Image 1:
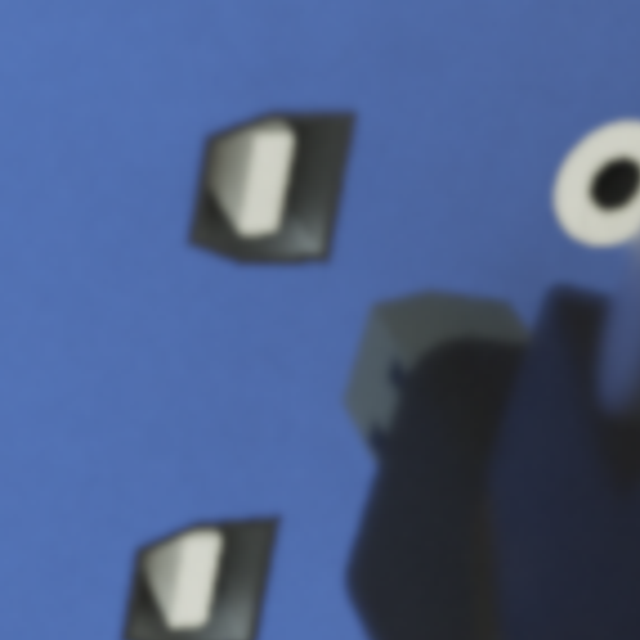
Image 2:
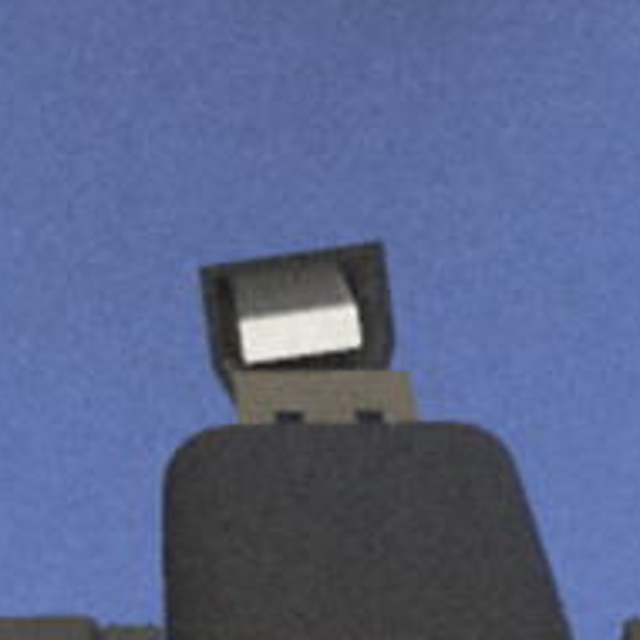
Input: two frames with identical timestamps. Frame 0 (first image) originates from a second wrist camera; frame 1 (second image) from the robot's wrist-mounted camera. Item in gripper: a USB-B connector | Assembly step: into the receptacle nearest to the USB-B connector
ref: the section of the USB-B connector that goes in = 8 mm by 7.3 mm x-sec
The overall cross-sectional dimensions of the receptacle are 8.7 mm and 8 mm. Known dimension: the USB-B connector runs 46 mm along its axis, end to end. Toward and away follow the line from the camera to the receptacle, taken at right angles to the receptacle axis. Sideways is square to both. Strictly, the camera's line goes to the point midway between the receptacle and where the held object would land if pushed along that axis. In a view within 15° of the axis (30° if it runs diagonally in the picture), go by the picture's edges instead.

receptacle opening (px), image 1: [270, 189]
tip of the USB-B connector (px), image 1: [420, 358]
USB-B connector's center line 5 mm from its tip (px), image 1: [450, 407]
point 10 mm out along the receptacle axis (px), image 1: [330, 271]
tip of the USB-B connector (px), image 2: [321, 443]
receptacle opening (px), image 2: [302, 338]
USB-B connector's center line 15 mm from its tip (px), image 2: [344, 594]
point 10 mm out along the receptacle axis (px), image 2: [320, 389]
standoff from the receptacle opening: 20.9 mm
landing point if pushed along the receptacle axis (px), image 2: [283, 328]
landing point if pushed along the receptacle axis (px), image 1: [284, 175]
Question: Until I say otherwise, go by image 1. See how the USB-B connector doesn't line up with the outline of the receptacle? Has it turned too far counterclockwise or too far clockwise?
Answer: clockwise
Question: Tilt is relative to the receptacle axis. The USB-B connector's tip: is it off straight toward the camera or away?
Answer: Away, by 6°.
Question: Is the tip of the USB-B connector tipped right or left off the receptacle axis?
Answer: right
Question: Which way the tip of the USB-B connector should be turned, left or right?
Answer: It should be turned to the left.
